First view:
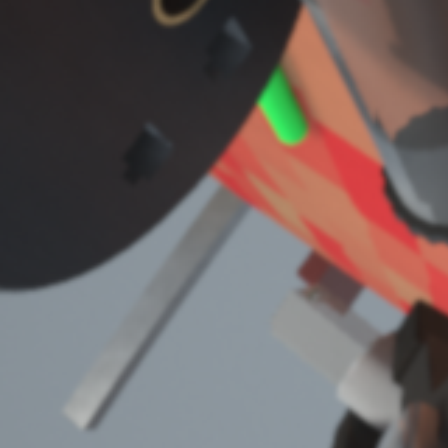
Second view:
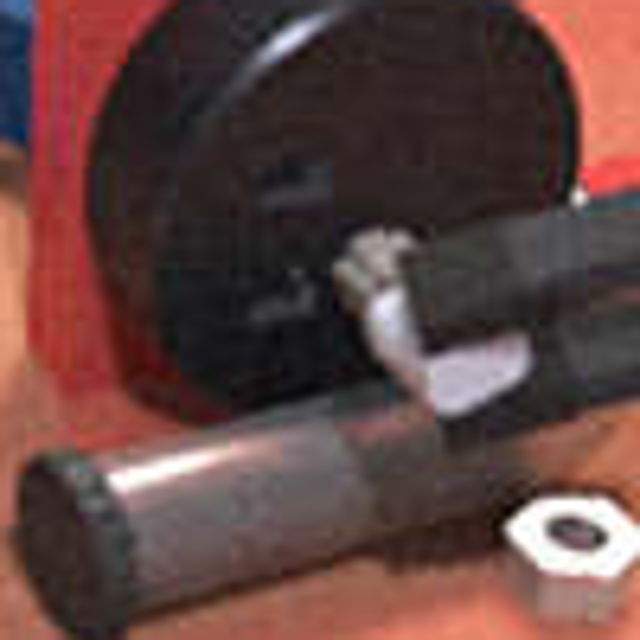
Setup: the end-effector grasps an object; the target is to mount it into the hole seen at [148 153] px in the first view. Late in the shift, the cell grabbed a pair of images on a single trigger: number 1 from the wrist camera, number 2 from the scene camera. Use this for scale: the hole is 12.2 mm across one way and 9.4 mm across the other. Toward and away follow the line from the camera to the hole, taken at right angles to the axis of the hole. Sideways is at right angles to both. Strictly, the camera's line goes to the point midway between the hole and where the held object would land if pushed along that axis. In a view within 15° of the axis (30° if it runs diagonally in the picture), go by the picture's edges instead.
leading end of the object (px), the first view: (293,302)
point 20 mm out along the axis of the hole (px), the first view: (237,217)
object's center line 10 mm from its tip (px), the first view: (341,341)
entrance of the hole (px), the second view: (294,185)
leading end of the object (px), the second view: (369,264)
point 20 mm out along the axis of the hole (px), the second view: (354,245)
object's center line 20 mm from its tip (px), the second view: (433,325)
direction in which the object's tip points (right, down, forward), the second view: [-0.47, -0.53, 0.71]
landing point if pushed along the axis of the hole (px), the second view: (265,161)
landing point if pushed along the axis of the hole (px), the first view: (141,191)
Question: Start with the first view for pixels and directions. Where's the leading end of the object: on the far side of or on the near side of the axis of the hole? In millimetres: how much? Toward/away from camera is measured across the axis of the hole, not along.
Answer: 5.6 mm to the far side
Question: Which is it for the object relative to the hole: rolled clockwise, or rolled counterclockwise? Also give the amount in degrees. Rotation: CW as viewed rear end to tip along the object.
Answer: 19° counterclockwise
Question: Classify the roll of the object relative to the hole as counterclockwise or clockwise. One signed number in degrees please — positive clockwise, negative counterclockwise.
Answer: -19
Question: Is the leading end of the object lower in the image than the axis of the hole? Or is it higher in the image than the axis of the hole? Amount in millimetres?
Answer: 5.7 mm lower
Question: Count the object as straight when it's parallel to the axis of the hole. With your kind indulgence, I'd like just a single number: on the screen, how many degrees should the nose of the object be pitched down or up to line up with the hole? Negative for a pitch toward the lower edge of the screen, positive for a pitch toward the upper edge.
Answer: -3°
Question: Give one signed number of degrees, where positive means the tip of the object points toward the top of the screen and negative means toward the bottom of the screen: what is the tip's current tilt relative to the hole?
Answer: 3
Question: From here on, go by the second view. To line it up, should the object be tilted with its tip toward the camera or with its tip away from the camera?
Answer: Tilt it 3° with its tip toward the camera.
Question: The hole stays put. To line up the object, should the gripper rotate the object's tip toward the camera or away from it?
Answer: Rotate the tip 3° toward the camera.
